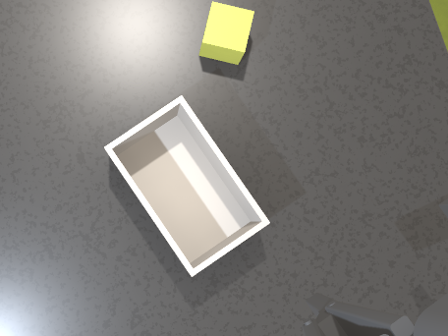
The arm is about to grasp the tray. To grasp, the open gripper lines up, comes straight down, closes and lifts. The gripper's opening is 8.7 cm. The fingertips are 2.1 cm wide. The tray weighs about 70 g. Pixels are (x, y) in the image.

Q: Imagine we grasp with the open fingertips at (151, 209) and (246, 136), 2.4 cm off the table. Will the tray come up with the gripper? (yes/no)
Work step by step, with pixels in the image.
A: Way in: a finger hits the tray at (160, 221).
Answer: no
